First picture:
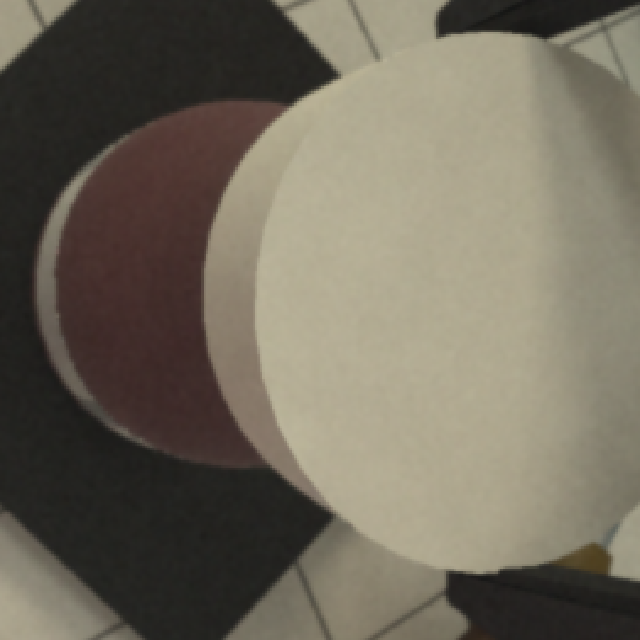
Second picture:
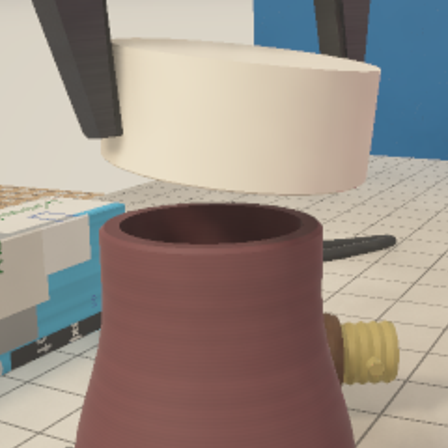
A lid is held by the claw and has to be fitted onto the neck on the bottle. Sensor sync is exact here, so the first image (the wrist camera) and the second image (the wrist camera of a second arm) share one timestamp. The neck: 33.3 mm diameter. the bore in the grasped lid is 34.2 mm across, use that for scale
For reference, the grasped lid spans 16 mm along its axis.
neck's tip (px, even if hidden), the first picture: (396,271)
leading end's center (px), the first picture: (423,295)
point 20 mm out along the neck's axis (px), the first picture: (520,261)
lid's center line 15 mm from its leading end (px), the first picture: (506,304)
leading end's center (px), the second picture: (233,162)
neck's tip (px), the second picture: (210,222)
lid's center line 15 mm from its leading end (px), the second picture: (244,60)
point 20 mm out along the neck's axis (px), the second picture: (208,87)
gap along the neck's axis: 0.90 cm
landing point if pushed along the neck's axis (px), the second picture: (234,222)
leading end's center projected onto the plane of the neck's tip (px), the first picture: (374,297)

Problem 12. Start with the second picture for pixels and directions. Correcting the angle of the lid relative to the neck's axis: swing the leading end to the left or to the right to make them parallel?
right

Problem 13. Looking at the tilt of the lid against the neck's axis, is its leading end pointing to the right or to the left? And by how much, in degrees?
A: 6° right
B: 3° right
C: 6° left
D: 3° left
C

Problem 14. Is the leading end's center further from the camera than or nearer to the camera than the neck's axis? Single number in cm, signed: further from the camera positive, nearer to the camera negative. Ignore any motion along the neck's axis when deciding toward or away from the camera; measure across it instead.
-0.05

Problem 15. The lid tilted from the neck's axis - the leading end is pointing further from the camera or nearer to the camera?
further

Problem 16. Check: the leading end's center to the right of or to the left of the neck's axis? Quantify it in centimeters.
right, 0.34 cm

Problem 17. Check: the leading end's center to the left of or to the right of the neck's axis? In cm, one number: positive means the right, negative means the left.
+0.34
